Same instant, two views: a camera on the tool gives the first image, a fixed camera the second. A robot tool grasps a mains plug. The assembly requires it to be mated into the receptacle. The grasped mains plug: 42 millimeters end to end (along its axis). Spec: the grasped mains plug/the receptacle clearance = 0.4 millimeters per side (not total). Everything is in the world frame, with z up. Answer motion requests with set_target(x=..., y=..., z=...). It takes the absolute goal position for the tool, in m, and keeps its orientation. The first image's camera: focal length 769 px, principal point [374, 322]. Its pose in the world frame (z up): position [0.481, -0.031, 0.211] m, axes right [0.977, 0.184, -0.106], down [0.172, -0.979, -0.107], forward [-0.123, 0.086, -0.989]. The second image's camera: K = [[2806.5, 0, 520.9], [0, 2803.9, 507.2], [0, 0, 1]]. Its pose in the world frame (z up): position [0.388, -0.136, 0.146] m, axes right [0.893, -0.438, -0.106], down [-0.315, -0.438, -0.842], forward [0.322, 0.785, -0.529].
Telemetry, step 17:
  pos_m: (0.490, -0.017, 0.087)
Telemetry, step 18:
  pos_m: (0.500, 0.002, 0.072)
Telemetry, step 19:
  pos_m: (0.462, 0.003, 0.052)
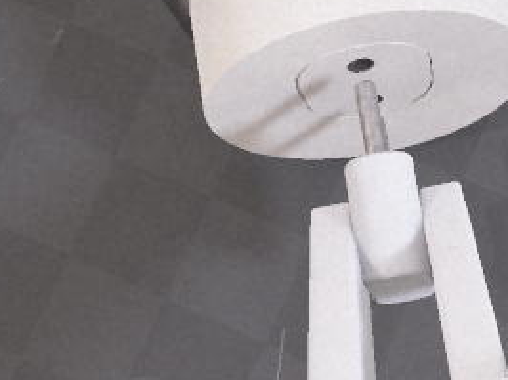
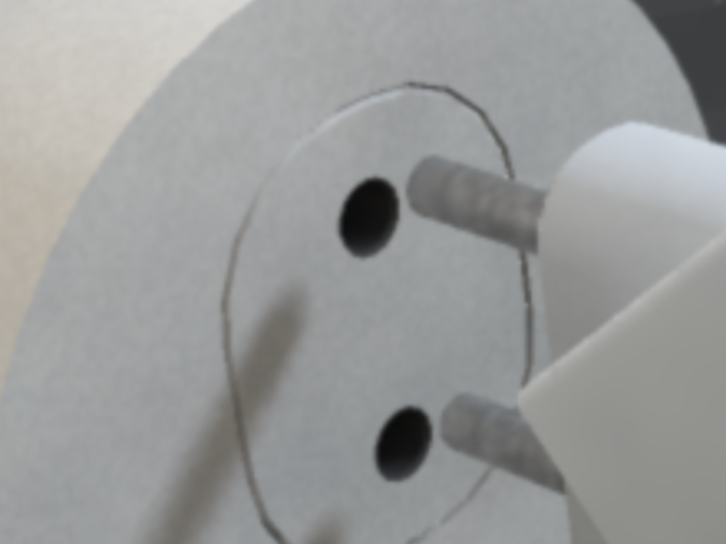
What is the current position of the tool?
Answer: (0.462, 0.003, 0.052)
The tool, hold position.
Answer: set_target(x=0.462, y=0.003, z=0.052)
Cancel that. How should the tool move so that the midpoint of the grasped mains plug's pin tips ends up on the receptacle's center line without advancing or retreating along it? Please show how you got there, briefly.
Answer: Now at (0.462, 0.003, 0.052)
Move by (0.000, 0.000, -0.004)
x: 0.462 + 0.000 = 0.462
y: 0.003 + 0.000 = 0.003
z: 0.052 - 0.004 = 0.048
Answer: set_target(x=0.462, y=0.003, z=0.048)
